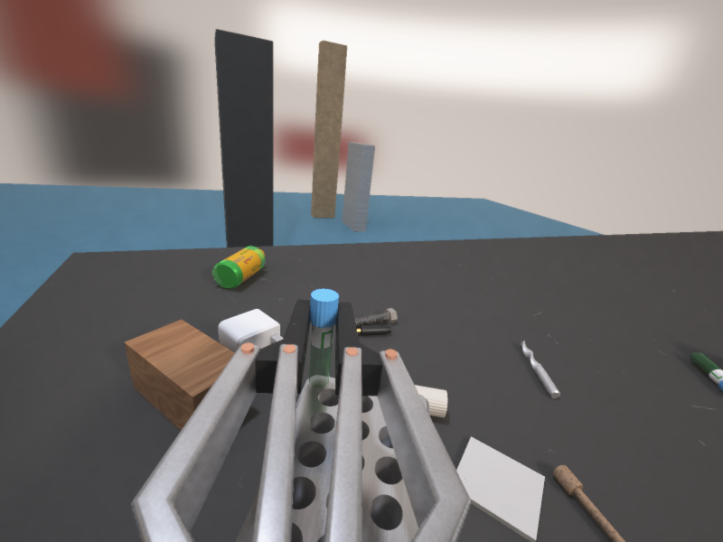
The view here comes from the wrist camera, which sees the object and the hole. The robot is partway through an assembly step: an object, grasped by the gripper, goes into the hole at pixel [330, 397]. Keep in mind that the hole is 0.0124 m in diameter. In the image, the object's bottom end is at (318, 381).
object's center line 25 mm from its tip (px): (321, 343)
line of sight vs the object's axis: 48°
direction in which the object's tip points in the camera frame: [-0.11, 0.92, 0.39]
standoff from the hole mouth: 2.6 mm
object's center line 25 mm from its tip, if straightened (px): (321, 343)
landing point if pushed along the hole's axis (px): (318, 385)
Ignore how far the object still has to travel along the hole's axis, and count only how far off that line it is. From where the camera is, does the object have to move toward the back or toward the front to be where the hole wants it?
front
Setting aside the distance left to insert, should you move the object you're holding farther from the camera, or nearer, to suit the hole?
Nearer
